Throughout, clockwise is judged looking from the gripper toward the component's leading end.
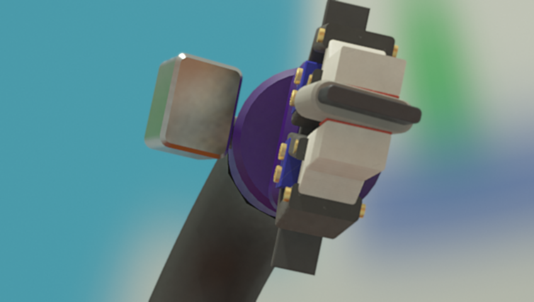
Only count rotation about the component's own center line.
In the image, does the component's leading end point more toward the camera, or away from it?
Toward
